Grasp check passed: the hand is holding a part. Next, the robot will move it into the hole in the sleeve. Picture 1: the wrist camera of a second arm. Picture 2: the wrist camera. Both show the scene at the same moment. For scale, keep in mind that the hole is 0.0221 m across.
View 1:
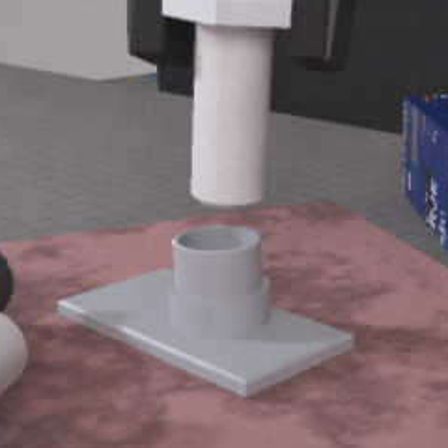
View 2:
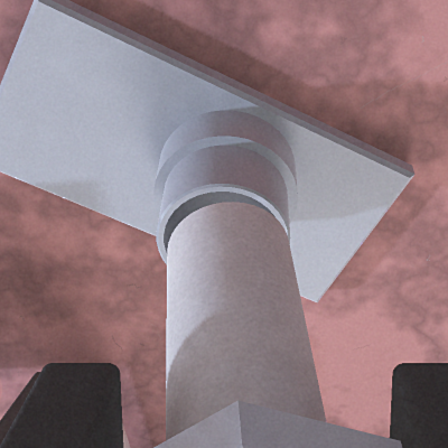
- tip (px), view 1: (227, 200)
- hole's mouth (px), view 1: (217, 238)
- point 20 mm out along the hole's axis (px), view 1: (213, 169)
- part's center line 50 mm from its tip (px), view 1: (235, 20)
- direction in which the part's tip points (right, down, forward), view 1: [-0.08, 0.93, 0.37]
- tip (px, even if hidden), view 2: (228, 245)
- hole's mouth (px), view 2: (223, 241)
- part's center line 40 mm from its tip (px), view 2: (247, 436)
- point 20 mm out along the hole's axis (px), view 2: (218, 315)
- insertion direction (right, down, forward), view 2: [0.00, -0.53, 0.85]
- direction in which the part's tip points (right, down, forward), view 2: [-0.09, -0.53, 0.84]
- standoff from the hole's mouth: 9.4 mm
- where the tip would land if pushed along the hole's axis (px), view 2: (229, 213)
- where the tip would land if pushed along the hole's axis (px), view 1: (229, 232)
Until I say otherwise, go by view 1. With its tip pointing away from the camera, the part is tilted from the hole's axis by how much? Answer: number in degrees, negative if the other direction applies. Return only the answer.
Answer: 1.9
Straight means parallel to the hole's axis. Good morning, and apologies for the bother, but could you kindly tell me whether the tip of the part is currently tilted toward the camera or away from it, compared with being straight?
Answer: Away
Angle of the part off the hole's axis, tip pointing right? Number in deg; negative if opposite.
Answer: -4.8
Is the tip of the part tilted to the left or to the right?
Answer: The tip is tilted to the left.
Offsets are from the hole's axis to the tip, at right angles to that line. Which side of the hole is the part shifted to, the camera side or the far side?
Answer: The far side, 5.3 mm.
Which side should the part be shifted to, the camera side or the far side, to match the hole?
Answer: The camera side, 5.3 mm.
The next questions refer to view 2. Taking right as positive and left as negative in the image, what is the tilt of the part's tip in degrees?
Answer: -5.2°
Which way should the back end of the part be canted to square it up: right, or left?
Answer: It should be canted left.
